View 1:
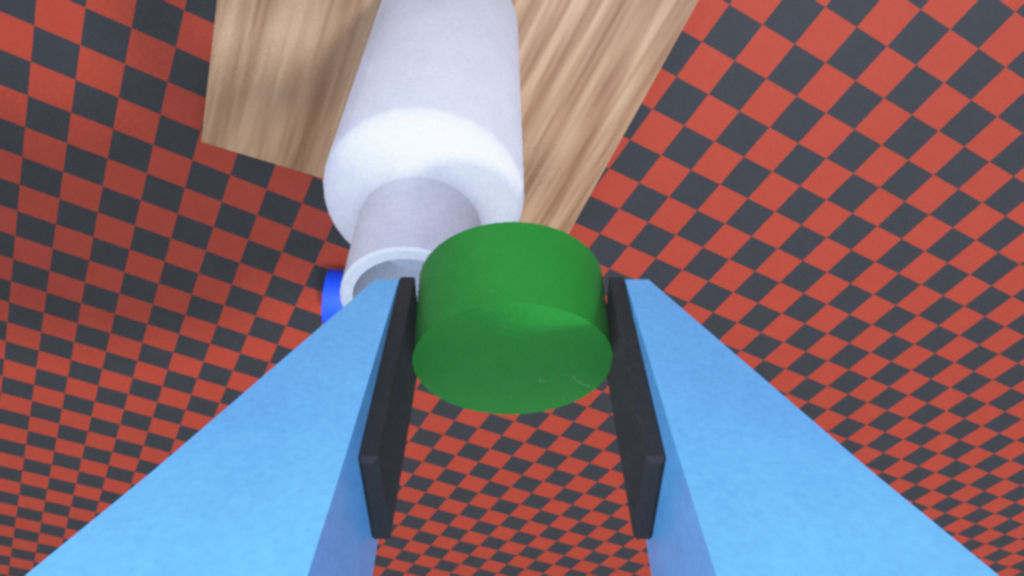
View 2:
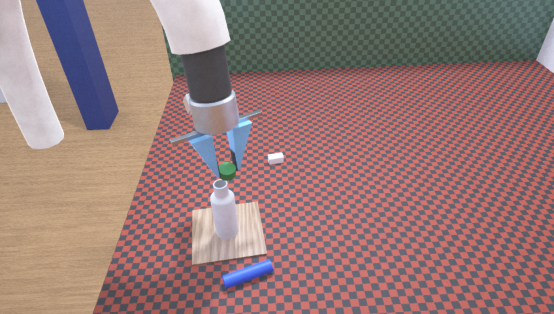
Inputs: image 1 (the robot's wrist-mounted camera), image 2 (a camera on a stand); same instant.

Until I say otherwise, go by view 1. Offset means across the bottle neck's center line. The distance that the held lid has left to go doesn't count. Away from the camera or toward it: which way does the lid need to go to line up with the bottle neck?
away
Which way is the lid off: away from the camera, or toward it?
toward
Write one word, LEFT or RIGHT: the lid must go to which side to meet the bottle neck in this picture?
LEFT
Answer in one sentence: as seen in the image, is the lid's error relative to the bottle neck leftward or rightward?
Its error is rightward.
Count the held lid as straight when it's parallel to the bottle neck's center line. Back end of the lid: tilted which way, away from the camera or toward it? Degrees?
Away from the camera, 8°
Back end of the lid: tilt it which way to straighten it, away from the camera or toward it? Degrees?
Toward the camera, 8°
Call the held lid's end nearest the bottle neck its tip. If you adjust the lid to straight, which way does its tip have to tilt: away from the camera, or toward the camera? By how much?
Away from the camera, 8 degrees
